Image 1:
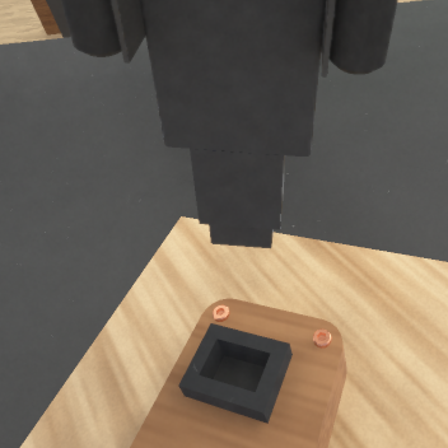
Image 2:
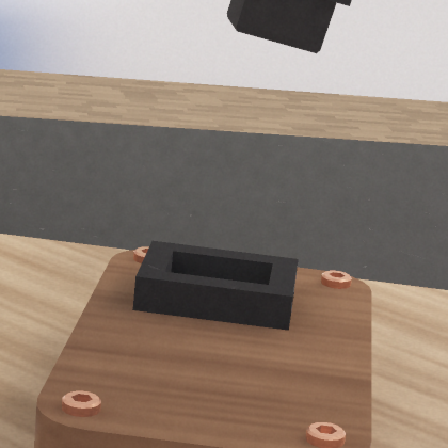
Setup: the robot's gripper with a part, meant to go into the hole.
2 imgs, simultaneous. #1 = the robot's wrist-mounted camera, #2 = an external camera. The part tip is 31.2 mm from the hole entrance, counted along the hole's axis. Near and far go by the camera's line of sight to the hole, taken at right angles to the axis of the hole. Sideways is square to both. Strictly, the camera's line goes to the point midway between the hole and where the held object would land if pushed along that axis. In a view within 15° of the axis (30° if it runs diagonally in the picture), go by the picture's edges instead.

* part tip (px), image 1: (243, 232)
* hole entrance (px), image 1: (235, 364)
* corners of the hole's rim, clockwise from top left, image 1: (216, 338), (270, 353), (255, 392), (198, 375)
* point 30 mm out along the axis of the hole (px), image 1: (202, 285)
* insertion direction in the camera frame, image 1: [0.15, 0.79, 0.59]
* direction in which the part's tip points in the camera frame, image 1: [-0.04, 0.75, 0.66]
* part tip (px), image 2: (271, 35)
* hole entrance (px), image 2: (219, 267)
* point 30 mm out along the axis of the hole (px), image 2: (241, 59)
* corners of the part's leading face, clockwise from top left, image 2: (227, 18), (305, 40), (316, 53), (236, 31)
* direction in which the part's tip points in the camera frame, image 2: [-0.31, 0.88, 0.35]
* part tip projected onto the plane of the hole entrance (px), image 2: (248, 240)
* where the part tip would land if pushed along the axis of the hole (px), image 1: (268, 315)
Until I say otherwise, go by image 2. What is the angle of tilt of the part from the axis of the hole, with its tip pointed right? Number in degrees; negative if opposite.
-12
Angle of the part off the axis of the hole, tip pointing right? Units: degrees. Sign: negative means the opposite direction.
-12
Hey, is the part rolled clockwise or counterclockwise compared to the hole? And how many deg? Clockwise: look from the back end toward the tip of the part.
16° counterclockwise
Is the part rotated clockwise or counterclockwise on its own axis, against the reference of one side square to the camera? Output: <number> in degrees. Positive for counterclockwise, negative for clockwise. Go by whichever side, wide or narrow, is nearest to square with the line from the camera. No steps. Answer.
16
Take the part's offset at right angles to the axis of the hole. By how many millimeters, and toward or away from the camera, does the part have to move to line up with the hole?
14 mm toward the camera.
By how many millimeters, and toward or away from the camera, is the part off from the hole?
14 mm away from the camera.
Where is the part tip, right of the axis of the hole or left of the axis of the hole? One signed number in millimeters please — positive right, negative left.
4
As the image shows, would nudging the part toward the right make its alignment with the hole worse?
Yes
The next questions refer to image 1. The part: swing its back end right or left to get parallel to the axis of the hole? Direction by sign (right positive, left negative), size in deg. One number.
-9
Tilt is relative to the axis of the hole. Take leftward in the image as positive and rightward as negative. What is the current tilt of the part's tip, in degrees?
9°
